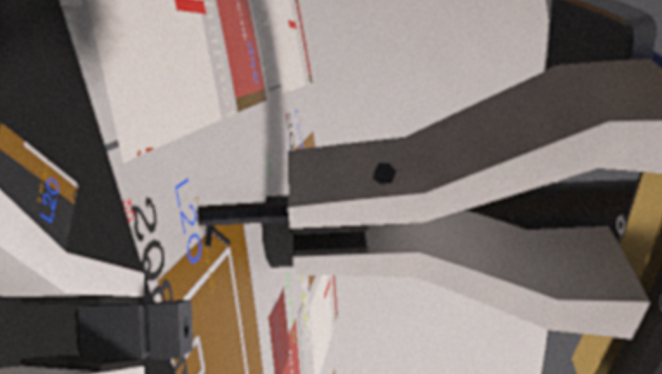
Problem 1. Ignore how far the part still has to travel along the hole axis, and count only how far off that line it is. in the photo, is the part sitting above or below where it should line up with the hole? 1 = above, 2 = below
1
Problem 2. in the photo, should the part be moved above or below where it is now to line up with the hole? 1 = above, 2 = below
2
